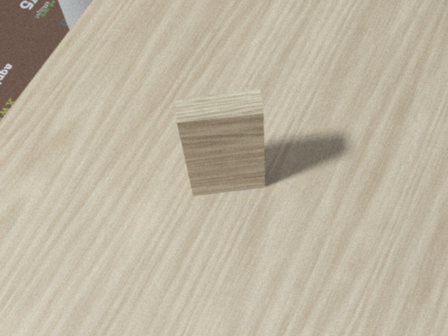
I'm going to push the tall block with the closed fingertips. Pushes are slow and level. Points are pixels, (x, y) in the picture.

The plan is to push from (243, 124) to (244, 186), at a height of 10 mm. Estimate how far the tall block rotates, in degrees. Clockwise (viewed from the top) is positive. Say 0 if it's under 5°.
50
